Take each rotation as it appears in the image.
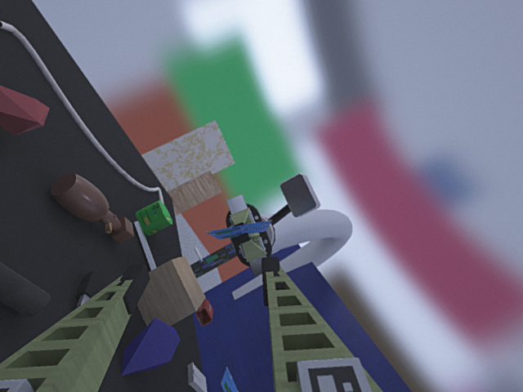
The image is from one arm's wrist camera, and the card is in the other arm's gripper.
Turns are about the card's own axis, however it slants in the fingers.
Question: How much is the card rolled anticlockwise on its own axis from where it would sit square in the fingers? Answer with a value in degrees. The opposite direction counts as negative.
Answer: -11
